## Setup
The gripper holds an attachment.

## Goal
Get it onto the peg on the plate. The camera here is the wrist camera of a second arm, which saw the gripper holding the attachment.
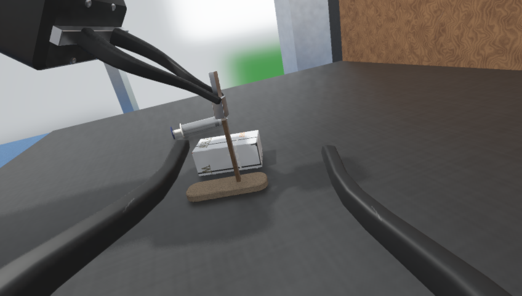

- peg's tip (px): (223, 119)
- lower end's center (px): (222, 116)
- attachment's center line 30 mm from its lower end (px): (214, 80)
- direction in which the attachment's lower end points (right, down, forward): [0.15, 0.92, 0.36]
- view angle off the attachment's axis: 77°
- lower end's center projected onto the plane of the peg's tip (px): (223, 121)
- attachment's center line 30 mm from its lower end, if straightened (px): (213, 81)
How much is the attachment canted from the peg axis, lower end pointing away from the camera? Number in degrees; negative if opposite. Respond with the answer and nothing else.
-2
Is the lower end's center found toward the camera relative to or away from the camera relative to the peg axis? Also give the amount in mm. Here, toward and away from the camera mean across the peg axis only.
Hard to tell from this view: somewhere between 15 mm toward and 1 mm toward. I'd look again from closer, or from another side.
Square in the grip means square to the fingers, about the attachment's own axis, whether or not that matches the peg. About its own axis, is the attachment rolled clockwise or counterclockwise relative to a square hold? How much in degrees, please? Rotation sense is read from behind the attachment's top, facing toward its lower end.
Can't tell exactly from this view: probably between 21° clockwise and 11° counterclockwise. I'd look again from closer, or from another side.
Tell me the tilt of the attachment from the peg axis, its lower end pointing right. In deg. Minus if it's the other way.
-2
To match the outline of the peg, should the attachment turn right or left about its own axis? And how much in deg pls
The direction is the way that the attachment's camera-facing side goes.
Can't tell exactly from this view: somewhere between 8° left and 24° right. A closer look or another angle would help.
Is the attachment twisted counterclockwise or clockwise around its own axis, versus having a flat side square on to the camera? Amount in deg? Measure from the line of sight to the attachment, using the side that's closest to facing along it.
Hard to tell from this view: somewhere between 37° clockwise and 5° clockwise. I'd look again from closer, or from another side.
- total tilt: 3°
